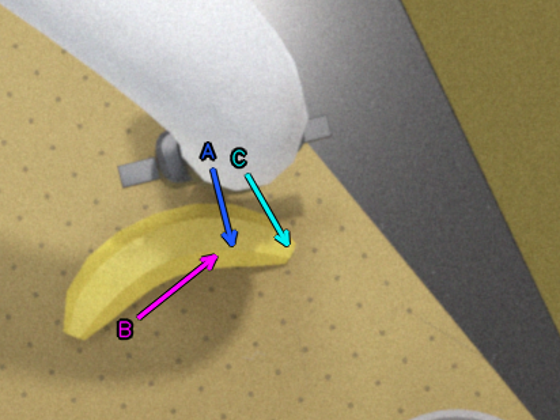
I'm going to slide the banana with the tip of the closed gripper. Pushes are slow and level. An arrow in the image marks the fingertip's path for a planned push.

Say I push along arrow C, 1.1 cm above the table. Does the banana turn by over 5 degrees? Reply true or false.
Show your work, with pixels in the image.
The push goes from (247, 175) to (287, 243).
In the image, it goes mostly down.
The center of mass is at (168, 256).
The push's line passes right of the center of mass.
Pushing down, right of the center of mass, turns it clockwise.
Answer: true
